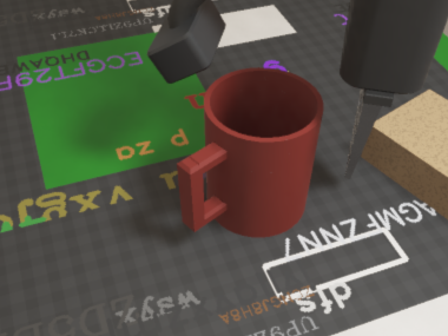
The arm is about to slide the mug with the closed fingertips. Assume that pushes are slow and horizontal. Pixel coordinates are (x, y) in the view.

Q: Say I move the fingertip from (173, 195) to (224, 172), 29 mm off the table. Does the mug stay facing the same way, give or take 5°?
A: No.
